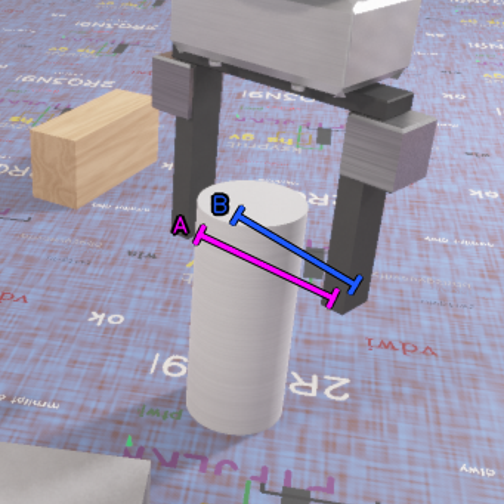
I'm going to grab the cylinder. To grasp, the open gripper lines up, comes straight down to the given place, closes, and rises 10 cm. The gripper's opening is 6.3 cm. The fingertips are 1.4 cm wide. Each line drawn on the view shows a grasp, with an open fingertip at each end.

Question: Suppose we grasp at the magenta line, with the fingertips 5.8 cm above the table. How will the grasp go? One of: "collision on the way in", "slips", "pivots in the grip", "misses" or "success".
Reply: success
